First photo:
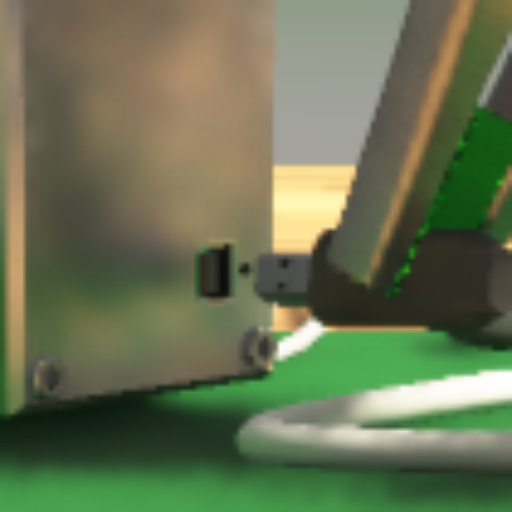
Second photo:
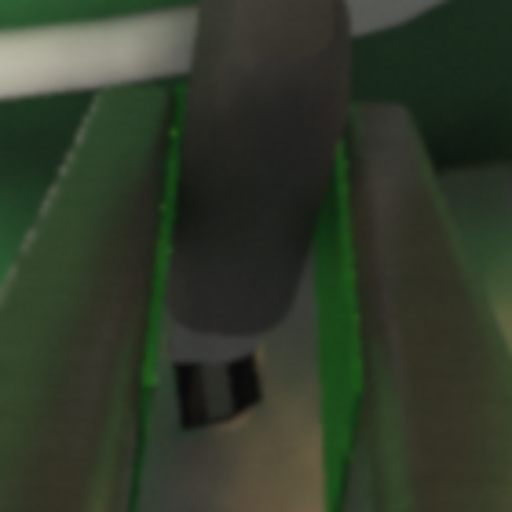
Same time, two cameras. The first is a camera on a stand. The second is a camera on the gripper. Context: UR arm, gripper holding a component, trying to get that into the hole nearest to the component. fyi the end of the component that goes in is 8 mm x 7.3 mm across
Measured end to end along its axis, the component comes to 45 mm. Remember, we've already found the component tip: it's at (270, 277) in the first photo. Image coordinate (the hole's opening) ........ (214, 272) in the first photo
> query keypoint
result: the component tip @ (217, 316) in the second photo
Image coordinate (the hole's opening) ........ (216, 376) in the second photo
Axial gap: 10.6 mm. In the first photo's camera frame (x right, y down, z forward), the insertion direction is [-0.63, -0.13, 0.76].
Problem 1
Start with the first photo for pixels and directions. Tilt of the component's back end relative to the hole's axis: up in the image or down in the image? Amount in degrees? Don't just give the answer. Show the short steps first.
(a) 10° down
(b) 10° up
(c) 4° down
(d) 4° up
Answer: Leading end at (270, 277)
30 mm back along its center line: (425, 279)
If it were straight, that would be at (423, 292)
The difference has a component of 13.2 px up in the image
At about 6.87 px/mm, that's 13.2 / 6.87 = 1.9 mm
Its back end leans asin(1.9 / 30) = 4° that way, so its leading end points down in the image
So: d
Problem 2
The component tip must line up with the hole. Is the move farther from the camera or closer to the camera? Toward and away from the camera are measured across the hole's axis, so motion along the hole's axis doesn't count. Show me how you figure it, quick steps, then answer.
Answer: The first photo: leading end at (270, 277), hole at (214, 272)
The second photo: leading end at (217, 316), hole at (216, 376)
Let g be the gap along the axis, d the offset away from the first photo's camera, and s the offset downward in the first photo
s ≈ -0.1 mm
In the first photo it looks 8.4 mm out along the axis: 0.73 g + 0.68 d = 8.4
In the second photo it looks -0.9 mm across the axis (right is positive): -0.98 d - 0.21 s = -0.9
Solving: g = 10.6 mm, d = 0.9 mm
So: Closer
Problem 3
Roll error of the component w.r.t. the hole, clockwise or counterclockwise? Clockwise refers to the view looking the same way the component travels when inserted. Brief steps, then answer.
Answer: Across its leading end, its midline runs from (267, 303) to (273, 251)
Matched to the hole, that would run from (271, 303) to (269, 251)
So it's rolled about 14° clockwise
So: Clockwise
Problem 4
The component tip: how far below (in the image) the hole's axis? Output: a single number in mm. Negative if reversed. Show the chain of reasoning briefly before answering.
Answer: Leading end at (270, 277), hole at (214, 272)
Gap along the axis ≈ 10.6 mm
Pushed straight in, it lands at (219, 272)
Its miss has a component of 0.8 px up in the image
Scale that way ≈ 6.52 px/mm
Offset = 0.8 / 6.52 = 0.1 mm
So: -0.1
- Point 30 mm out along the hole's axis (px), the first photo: (363, 287)
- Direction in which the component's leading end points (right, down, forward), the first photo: [-0.64, -0.07, 0.76]
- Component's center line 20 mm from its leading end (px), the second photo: (243, 195)
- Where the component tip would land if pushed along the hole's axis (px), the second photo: (206, 378)
